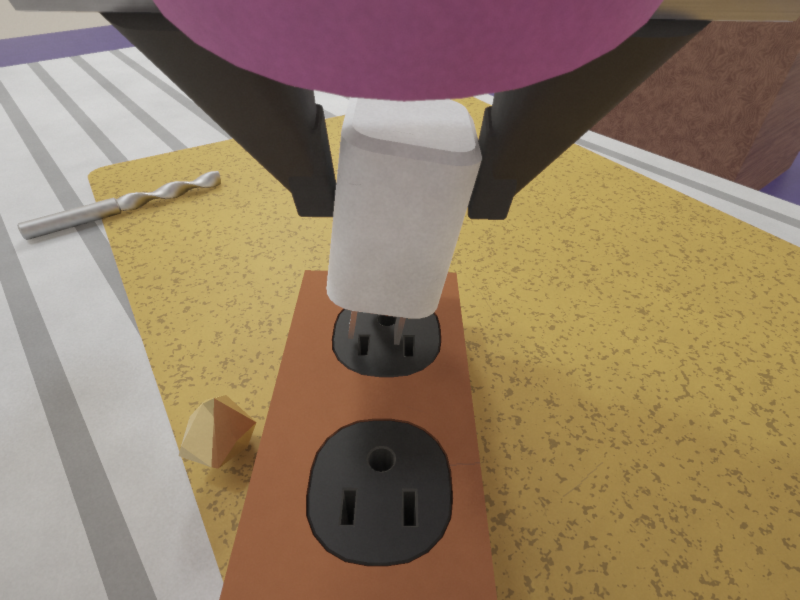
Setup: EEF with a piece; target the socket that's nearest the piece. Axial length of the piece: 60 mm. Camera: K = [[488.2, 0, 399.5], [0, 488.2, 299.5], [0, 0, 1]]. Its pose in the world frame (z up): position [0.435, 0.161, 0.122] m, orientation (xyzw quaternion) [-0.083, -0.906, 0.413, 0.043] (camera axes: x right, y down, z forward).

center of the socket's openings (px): (386, 332)
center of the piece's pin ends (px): (374, 321)
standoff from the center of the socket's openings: 2.2 mm
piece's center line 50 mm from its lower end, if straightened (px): (369, 156)
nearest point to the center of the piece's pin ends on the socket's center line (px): (386, 326)
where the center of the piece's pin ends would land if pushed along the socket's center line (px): (375, 327)
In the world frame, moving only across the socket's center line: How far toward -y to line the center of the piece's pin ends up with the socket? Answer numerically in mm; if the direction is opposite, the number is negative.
-2.7
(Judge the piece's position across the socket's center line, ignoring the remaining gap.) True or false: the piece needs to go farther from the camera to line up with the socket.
False
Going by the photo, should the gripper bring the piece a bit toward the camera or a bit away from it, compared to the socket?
A bit toward the camera, 2.2 mm.
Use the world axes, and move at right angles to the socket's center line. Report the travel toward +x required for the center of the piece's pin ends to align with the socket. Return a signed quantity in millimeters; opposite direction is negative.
-3.0
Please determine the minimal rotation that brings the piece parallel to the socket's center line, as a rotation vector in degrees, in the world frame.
[2, 9, 0]
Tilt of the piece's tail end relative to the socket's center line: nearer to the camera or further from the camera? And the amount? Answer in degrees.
nearer, 1°
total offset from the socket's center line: 4.0 mm
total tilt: 9°
